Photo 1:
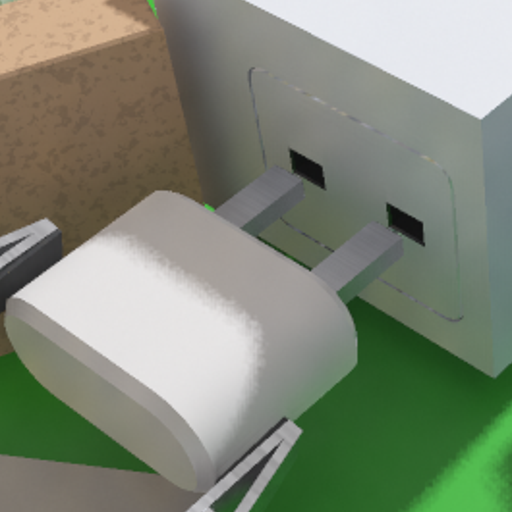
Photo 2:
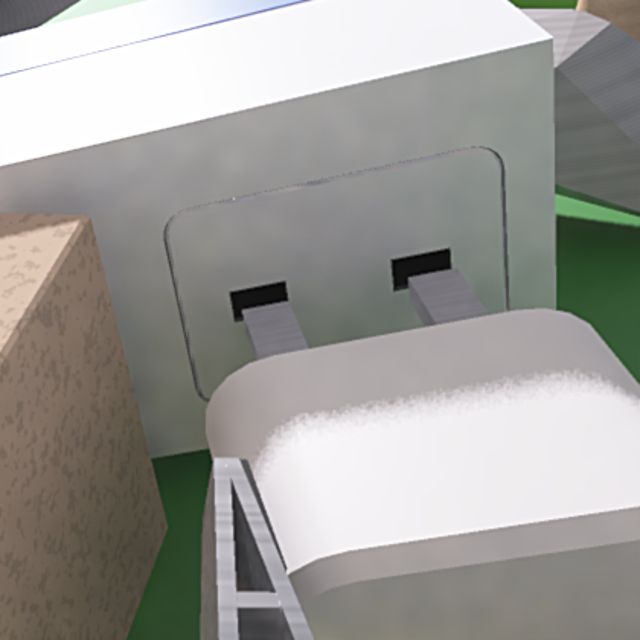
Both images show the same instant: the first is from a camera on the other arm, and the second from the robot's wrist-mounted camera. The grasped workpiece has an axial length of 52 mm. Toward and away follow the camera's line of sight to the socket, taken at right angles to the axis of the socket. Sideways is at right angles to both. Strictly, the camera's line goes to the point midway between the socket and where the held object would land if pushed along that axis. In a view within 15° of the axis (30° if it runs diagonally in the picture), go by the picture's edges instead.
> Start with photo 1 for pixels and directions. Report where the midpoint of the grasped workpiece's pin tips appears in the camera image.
[340, 207]
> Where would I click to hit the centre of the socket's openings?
[355, 196]
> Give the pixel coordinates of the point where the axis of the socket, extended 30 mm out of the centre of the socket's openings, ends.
[223, 301]
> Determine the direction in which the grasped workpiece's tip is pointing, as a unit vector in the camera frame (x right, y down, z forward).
[0.66, -0.58, 0.48]
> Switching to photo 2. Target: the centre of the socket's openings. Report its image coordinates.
[339, 286]
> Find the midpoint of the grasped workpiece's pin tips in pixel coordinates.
[348, 299]
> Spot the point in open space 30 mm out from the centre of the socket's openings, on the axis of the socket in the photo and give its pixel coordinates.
[415, 434]
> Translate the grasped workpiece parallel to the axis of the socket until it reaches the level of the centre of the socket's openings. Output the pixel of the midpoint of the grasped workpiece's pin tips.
[340, 283]
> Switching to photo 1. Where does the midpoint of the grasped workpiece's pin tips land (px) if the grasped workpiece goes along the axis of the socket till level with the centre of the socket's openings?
[355, 194]
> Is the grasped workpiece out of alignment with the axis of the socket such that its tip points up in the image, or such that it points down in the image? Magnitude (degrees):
0 degrees
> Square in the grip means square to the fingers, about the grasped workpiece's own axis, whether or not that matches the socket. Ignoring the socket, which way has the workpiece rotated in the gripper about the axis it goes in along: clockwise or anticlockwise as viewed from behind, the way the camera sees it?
anticlockwise
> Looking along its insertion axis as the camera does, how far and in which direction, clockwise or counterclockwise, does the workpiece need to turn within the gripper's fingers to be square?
It needs to turn 17° clockwise in the fingers.
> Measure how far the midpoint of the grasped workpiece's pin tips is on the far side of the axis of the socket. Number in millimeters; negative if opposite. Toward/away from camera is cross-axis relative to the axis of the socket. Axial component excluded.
-0.4
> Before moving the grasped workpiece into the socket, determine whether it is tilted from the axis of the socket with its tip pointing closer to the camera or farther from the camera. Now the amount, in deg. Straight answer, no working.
0 degrees
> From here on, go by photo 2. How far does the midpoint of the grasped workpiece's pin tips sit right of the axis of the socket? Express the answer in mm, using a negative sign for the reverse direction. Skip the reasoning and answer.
0.2
